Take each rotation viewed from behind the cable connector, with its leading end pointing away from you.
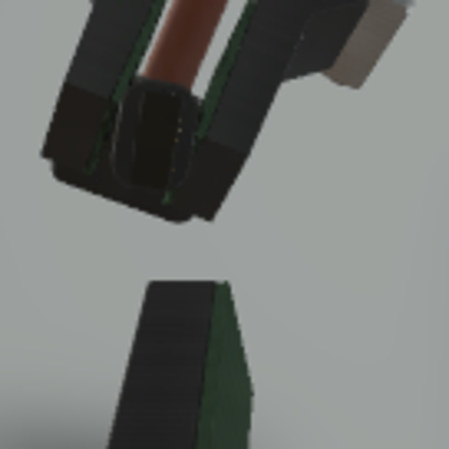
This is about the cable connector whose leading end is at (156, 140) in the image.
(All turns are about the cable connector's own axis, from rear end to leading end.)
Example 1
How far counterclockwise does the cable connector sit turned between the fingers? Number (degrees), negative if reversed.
-13
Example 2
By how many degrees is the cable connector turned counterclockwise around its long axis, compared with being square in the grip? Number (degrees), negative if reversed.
-13
